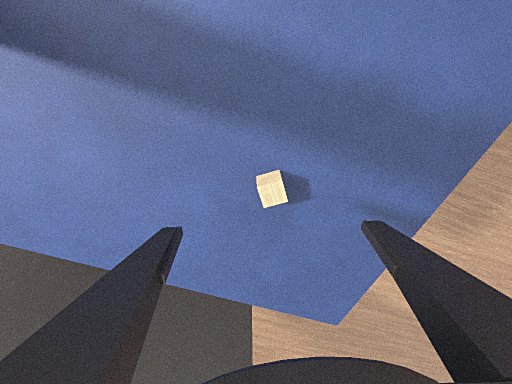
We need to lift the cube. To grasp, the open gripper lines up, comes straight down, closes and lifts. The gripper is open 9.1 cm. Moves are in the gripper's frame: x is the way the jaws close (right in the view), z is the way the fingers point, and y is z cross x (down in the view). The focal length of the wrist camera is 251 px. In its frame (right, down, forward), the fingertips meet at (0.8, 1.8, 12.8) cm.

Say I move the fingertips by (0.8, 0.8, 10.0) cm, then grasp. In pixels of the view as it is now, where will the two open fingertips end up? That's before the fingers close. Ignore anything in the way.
(219, 168) and (323, 165)

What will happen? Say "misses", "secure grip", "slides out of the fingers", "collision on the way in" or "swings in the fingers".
misses
